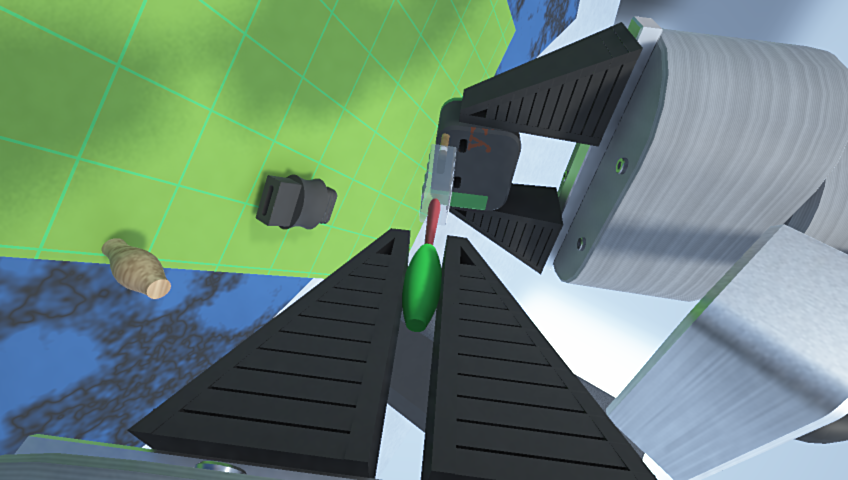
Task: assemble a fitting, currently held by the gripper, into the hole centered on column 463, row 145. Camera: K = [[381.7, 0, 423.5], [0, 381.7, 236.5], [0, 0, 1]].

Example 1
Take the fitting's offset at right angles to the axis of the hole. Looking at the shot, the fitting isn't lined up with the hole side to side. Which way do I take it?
Right

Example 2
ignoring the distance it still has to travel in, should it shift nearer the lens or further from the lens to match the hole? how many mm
further from the lens, 3.0 mm

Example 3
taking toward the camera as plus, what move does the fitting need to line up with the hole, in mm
-3.0 mm

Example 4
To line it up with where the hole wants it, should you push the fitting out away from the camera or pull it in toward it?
Push out
